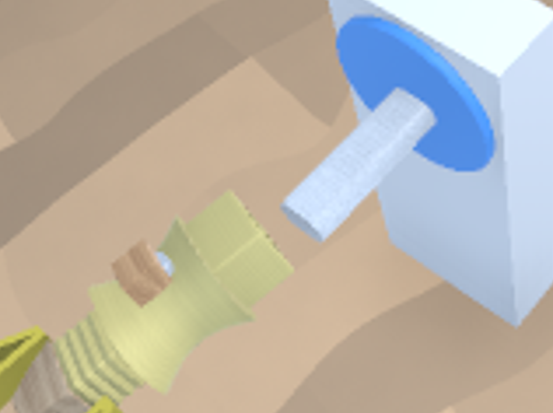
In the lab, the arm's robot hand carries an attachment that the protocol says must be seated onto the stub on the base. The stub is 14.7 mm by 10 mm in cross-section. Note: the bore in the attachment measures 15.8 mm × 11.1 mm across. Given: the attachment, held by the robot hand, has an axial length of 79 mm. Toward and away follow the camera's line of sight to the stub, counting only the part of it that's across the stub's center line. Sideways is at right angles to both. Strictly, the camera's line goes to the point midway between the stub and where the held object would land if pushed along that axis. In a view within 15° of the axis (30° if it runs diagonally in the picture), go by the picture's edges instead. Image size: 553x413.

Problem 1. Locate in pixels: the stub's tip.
(301, 223)

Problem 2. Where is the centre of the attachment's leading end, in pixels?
(261, 229)

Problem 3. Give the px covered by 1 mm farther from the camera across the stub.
1.0

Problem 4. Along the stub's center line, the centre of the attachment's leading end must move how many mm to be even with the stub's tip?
8.5 mm

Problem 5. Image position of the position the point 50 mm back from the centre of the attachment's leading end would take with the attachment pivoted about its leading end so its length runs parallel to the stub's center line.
(121, 373)

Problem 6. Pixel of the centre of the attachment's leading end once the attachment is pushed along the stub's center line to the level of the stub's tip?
(284, 206)

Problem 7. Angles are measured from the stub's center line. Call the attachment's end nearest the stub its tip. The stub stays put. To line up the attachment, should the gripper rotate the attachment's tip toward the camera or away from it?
Rotate the tip 15° away from the camera.

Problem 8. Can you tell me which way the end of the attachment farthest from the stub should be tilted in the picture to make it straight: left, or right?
Right

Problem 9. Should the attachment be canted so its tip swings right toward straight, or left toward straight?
Left

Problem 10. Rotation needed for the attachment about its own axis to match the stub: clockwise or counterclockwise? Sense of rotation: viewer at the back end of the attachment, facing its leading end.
clockwise

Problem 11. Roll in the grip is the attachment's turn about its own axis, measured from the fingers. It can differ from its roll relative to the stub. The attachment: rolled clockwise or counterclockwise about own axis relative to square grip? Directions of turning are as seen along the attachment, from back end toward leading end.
counterclockwise

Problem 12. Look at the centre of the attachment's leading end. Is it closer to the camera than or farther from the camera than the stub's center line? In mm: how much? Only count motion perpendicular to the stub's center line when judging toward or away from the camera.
Hard to tell from this view: probably between 10.0 mm closer and 5.0 mm farther. A closer look or another angle would help.

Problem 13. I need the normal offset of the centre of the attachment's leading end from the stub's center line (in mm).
5.9 mm
